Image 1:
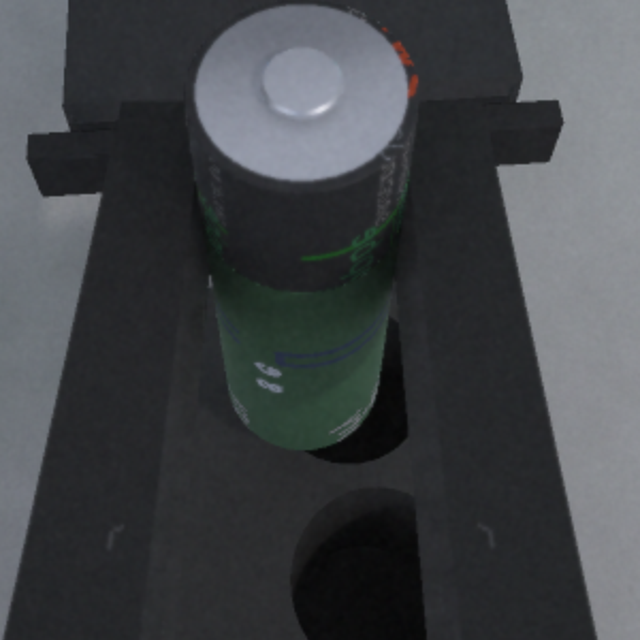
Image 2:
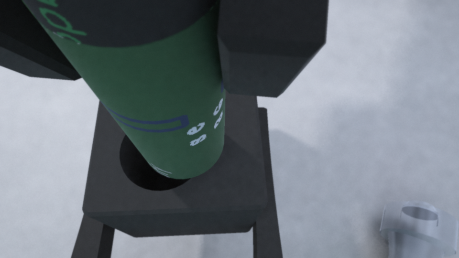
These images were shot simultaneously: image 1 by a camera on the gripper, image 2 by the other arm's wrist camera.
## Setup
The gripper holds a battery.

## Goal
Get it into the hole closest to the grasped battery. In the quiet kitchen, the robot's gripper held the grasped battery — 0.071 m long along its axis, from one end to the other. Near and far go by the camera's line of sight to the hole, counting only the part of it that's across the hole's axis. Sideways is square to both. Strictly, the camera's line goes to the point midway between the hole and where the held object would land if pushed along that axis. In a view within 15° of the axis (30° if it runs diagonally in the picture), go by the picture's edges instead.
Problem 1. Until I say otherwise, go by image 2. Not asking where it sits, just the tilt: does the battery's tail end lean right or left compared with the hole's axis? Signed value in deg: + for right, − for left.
-1
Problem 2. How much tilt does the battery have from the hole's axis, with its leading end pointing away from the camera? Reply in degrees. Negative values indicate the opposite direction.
+3
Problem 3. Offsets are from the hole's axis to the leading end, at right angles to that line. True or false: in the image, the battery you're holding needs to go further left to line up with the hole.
True
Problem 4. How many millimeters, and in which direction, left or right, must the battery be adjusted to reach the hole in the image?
6.1 mm, left
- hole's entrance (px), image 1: (347, 380)
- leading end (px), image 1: (303, 374)
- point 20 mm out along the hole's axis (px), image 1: (352, 333)
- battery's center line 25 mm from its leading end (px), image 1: (302, 298)
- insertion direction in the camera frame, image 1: [-0.01, 0.56, 0.83]
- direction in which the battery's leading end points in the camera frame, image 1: [-0.01, 0.60, 0.80]
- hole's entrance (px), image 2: (162, 149)
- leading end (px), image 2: (183, 139)
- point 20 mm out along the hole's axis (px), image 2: (146, 113)
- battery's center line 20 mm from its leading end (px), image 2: (171, 102)
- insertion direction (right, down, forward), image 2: [-0.01, 0.44, 0.90]
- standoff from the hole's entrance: 6.1 mm
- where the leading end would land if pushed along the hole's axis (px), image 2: (185, 148)
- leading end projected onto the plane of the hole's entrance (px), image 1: (303, 387)
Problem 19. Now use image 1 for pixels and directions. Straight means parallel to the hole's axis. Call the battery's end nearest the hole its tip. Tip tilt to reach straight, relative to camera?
3° away from the camera.
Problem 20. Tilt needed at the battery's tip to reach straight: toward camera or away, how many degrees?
Away, 3°
